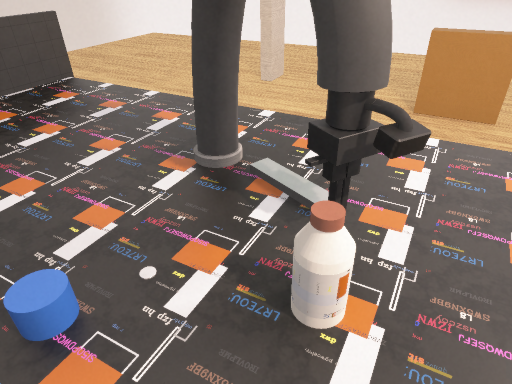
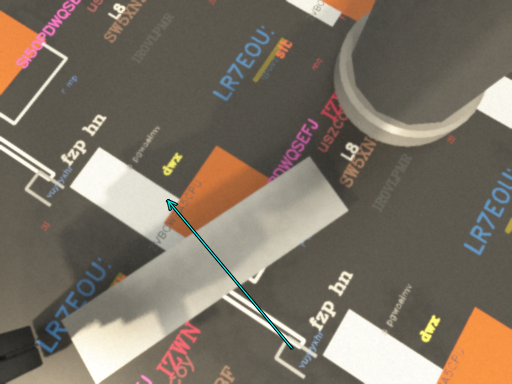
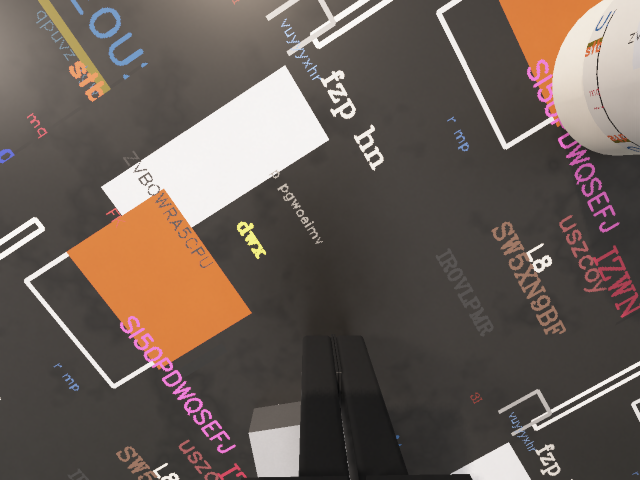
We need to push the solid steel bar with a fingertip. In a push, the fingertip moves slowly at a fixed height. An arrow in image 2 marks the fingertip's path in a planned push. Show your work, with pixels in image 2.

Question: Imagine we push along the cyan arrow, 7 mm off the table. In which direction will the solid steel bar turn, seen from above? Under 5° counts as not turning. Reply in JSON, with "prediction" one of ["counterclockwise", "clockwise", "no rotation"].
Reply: Center of mass: [210, 263]
Path: [291, 347] to [168, 200]
Looking along the push, its line passes 5 mm right of the center of mass.
Pushing on the right turns it counterclockwise.
Answer: {"prediction": "counterclockwise"}
